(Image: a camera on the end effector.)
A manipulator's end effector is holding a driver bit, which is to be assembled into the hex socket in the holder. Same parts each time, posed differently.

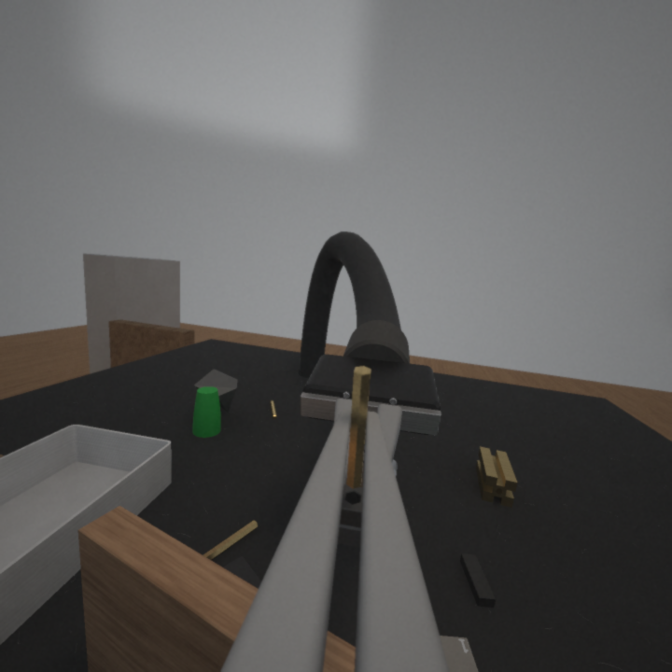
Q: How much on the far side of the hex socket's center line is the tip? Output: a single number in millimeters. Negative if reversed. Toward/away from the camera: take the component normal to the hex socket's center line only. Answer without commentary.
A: 0.1

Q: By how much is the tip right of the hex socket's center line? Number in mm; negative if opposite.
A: -0.1

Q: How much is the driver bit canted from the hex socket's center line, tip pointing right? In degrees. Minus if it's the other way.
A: 0

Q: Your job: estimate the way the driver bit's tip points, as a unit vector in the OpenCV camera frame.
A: [-0.04, 0.93, 0.36]

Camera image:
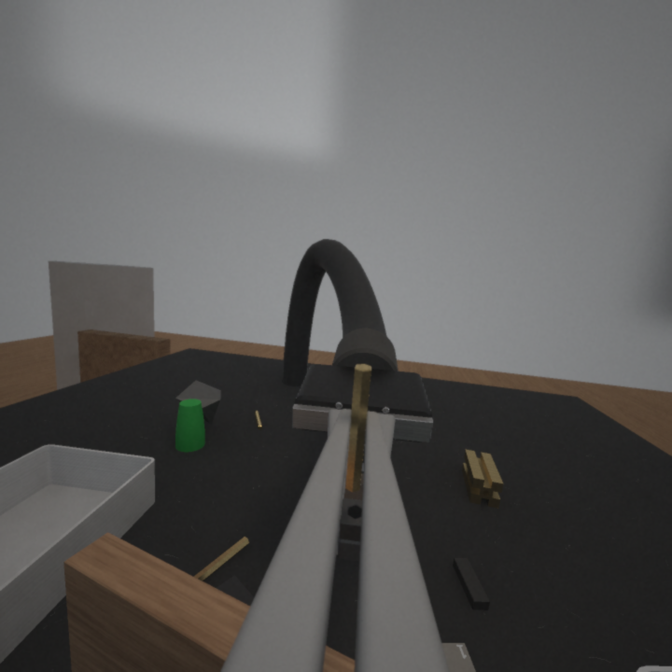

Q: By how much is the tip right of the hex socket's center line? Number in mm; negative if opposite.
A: -2.0

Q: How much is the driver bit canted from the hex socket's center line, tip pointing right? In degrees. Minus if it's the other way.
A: 0

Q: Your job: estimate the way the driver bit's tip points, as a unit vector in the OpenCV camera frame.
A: [-0.06, 0.96, 0.29]

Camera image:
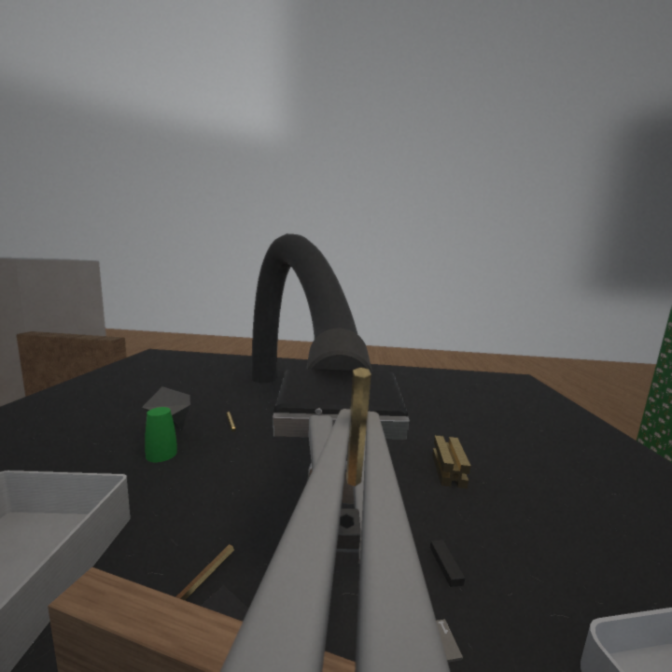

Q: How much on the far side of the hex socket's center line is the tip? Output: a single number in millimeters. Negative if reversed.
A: 1.9

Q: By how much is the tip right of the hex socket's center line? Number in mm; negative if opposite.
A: 1.9

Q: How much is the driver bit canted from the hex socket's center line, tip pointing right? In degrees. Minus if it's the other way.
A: 0

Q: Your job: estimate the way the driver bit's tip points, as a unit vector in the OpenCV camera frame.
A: [-0.03, 0.91, 0.41]

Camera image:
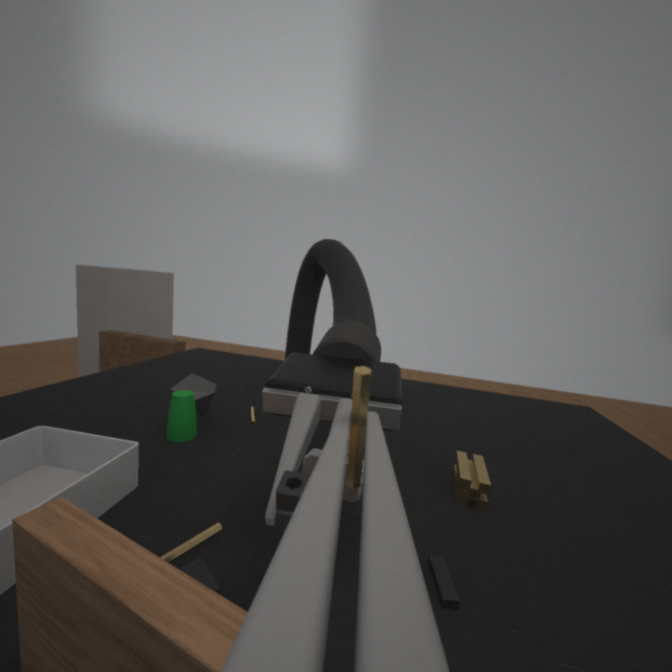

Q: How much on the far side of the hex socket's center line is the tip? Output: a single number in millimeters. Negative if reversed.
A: -0.3

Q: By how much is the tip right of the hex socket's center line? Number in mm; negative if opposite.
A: 26.8

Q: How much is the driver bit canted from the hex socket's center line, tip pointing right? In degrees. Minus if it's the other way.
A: 0

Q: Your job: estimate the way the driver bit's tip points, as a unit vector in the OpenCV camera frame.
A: [-0.04, 0.93, 0.36]

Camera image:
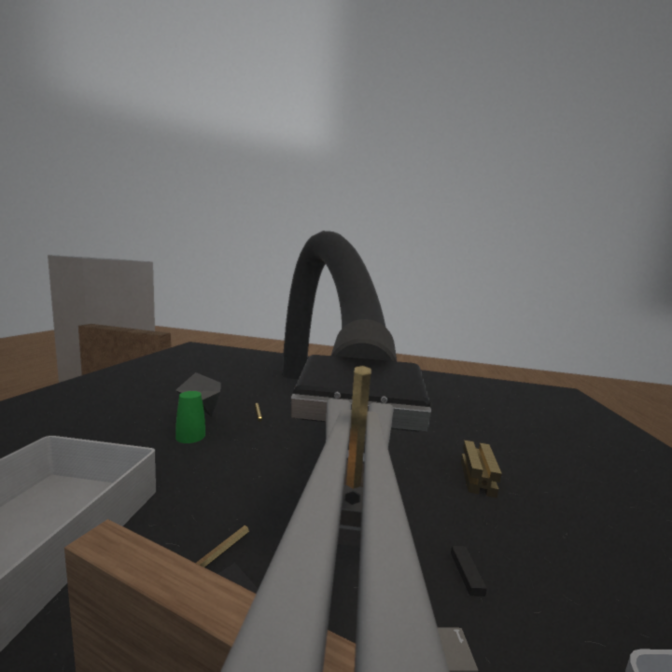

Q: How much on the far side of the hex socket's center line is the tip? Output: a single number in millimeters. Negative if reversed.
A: 0.0

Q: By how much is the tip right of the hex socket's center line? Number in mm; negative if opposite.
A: 0.0

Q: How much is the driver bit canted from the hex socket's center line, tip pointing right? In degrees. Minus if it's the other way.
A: 0

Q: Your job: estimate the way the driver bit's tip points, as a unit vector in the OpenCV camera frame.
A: [-0.04, 0.93, 0.36]

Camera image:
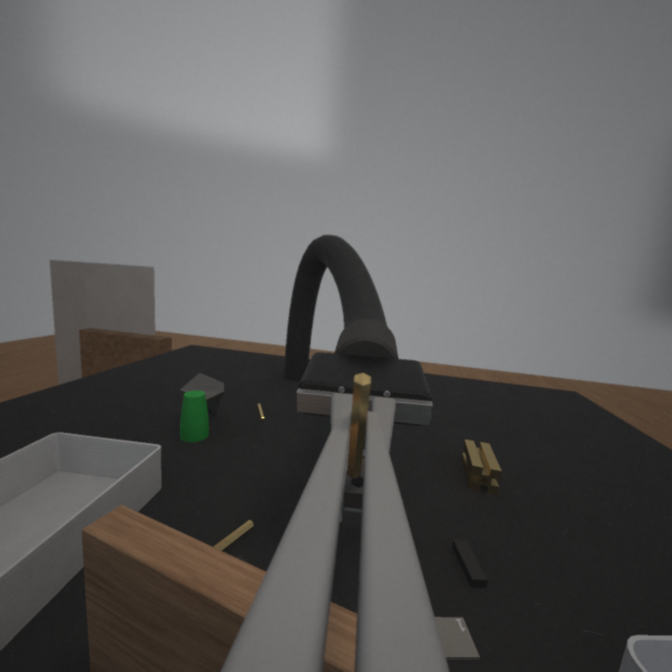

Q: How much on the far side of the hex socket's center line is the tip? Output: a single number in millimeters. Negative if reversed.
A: -1.8

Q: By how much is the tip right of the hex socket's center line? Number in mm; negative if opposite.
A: -2.6

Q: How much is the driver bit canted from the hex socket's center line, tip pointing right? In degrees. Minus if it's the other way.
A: -1

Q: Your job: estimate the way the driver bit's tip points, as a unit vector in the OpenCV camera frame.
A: [-0.03, 0.84, 0.54]

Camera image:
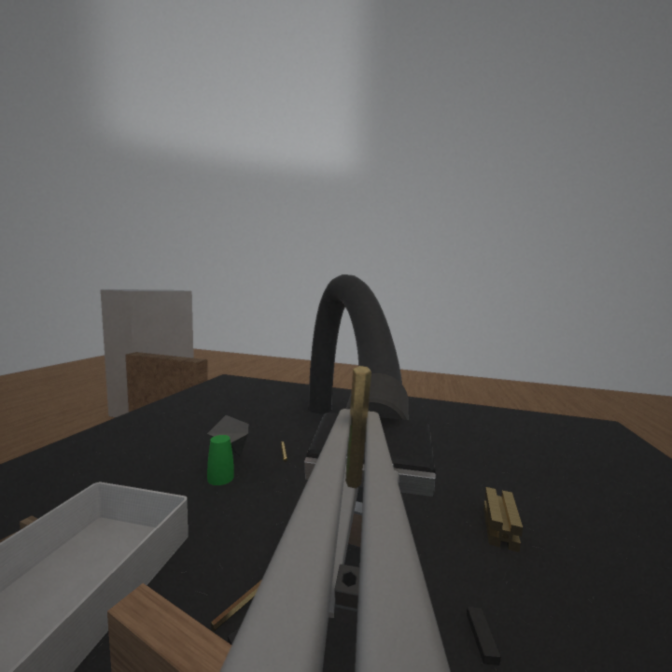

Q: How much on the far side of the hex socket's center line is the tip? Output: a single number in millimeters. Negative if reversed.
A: -0.2

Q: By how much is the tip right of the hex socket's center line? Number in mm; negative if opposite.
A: 1.7

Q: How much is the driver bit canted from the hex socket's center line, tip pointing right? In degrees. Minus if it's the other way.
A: -3

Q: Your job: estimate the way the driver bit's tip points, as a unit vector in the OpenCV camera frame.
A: [-0.04, 0.93, 0.36]

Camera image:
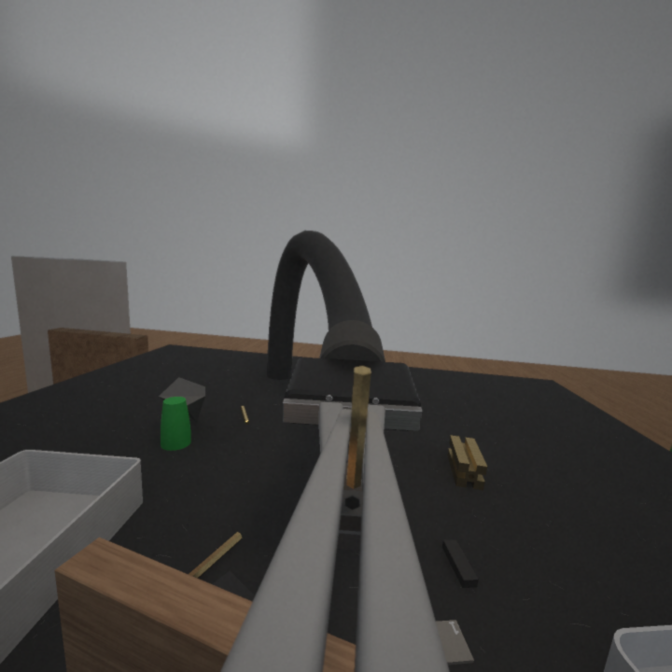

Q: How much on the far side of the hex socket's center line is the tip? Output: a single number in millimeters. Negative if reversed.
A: -0.1

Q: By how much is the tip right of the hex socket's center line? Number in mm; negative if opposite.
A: -0.1

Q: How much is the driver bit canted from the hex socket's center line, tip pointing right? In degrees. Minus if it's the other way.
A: 0

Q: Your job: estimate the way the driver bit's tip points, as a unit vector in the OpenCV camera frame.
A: [-0.04, 0.93, 0.36]
